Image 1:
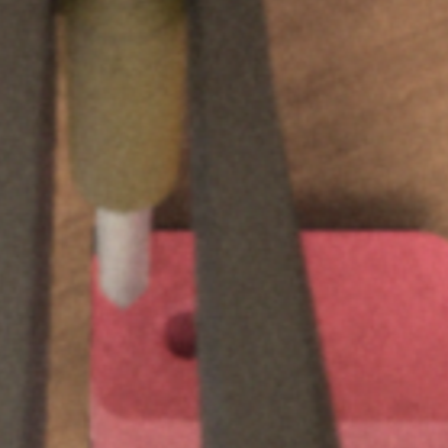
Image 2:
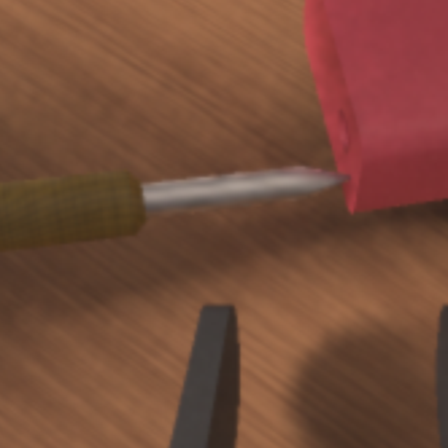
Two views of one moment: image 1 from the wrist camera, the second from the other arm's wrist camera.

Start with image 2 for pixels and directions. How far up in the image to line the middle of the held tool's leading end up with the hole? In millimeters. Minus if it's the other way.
7.9
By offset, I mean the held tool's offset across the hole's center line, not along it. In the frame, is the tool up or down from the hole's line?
It's down from the line in the frame.
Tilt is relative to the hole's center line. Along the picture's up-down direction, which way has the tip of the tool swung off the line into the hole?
Downward
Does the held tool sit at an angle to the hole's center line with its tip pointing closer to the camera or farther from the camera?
farther
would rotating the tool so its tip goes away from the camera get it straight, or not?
no
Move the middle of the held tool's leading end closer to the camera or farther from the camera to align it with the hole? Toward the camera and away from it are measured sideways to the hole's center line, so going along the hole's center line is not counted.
farther
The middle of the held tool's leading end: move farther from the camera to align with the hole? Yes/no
yes
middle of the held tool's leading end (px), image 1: (123, 306)
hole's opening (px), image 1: (188, 331)
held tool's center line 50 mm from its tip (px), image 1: (123, 103)
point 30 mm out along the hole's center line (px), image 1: (199, 202)
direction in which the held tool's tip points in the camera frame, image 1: [0.00, 0.58, 0.82]
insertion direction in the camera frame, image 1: [-0.01, 0.64, 0.77]
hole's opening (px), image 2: (343, 131)
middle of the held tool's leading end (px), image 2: (350, 177)
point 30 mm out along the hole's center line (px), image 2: (169, 155)
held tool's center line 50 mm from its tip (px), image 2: (51, 211)
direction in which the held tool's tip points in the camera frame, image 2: [0.96, -0.14, 0.23]
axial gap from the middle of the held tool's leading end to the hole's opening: 0.2 mm
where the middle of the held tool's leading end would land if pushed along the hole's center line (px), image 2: (351, 177)
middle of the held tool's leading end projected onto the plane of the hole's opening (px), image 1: (123, 307)
